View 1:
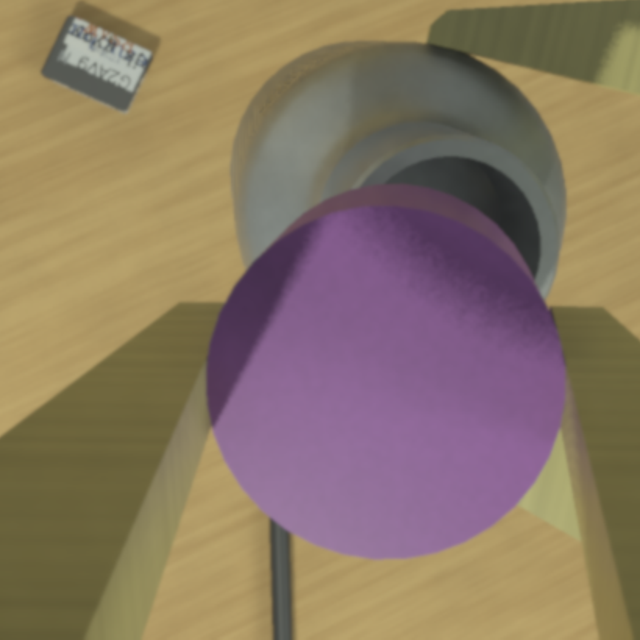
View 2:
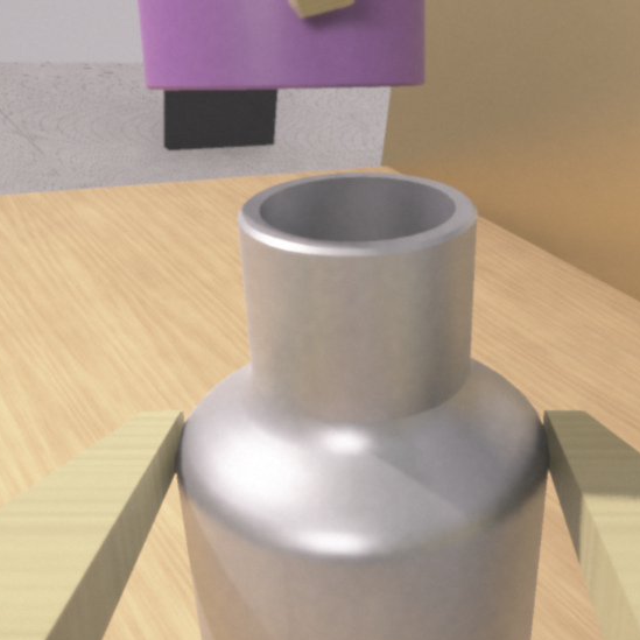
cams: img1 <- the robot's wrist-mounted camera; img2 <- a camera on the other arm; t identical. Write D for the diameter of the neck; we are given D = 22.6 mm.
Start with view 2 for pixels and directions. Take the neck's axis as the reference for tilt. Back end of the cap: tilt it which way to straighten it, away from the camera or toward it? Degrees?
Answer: Toward the camera, 11°
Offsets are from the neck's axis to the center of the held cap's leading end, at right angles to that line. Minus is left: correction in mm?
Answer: 6.1 mm
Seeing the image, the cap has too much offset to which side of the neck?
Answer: The left
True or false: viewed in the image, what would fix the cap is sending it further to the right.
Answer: True
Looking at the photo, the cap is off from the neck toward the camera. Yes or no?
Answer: No
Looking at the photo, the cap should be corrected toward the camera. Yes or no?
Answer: Yes
